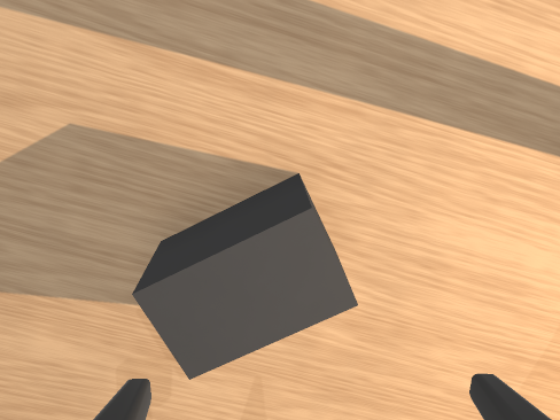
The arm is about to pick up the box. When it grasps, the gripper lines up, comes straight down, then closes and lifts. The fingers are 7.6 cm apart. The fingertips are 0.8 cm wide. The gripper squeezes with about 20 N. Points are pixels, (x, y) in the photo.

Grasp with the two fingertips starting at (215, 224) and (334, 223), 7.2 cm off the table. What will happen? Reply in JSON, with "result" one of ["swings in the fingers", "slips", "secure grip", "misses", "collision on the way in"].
{"result": "slips"}
